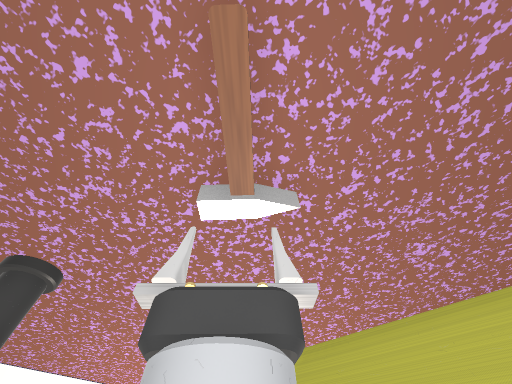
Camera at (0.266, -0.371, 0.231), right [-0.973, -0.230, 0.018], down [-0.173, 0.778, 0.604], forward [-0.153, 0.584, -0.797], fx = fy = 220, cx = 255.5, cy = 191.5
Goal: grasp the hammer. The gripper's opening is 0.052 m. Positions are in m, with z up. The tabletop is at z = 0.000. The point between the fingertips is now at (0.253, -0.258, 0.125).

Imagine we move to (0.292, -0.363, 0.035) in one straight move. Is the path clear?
Yes.
